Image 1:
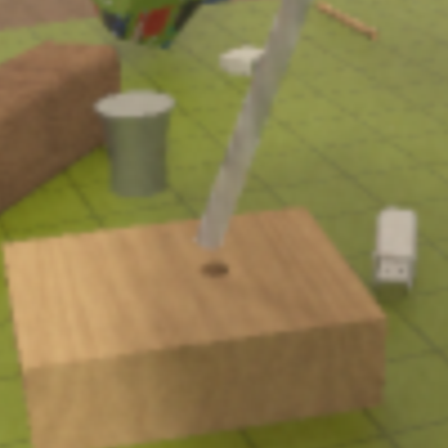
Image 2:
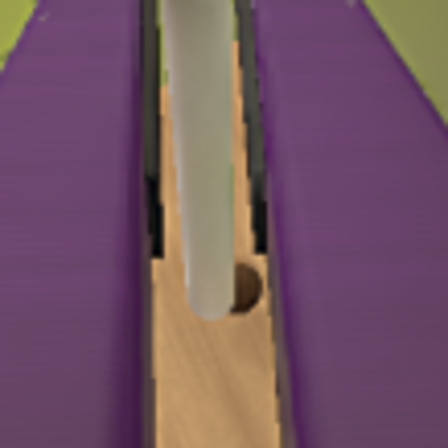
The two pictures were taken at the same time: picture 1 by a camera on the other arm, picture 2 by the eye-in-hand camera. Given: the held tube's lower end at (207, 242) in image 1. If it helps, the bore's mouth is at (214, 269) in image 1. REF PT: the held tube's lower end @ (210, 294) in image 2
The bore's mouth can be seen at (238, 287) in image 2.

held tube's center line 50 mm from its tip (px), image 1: (275, 58)
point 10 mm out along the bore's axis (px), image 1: (213, 233)
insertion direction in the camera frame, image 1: [0.00, 0.83, 0.55]
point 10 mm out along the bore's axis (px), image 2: (212, 266)
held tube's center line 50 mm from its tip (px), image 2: (203, 151)
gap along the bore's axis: 9 mm
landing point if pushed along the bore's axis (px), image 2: (233, 311)
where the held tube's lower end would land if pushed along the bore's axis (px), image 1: (209, 274)
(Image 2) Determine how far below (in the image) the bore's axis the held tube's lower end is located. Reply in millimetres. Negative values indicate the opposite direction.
3
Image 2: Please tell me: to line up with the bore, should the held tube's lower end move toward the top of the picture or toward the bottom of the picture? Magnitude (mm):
up, 3 mm
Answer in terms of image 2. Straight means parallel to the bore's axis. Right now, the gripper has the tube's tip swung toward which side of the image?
Left
